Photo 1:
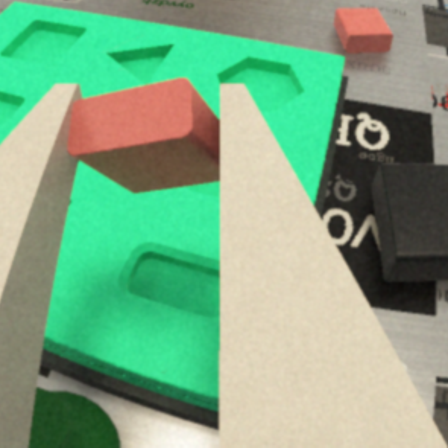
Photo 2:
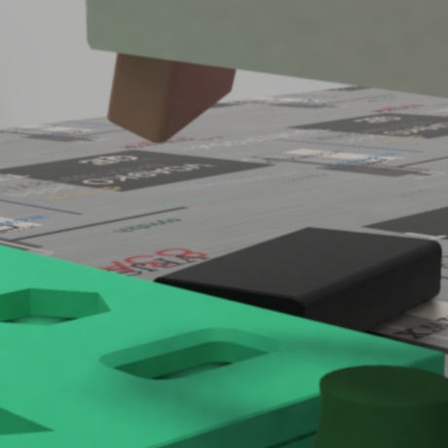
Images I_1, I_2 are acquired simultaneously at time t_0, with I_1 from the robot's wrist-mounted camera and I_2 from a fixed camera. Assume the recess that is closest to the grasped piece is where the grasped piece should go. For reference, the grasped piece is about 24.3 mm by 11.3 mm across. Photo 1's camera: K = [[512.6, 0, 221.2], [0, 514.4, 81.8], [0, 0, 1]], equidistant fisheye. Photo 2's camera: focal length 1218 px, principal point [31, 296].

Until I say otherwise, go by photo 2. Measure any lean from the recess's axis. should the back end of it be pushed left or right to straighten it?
left
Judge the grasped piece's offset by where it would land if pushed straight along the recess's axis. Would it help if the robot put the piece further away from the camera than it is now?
No
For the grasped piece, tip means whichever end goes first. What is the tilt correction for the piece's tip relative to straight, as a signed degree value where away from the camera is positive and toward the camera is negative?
-27°
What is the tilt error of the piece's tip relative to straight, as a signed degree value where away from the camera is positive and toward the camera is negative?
+27°
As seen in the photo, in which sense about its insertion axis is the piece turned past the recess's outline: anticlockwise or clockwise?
anticlockwise
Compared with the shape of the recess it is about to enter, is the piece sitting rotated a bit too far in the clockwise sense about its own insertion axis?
No
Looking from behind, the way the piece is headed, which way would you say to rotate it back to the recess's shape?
Clockwise.
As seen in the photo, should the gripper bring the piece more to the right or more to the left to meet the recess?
It should bring it more to the right.
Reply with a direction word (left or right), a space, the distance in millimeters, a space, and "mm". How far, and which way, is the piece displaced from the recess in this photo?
left 3 mm
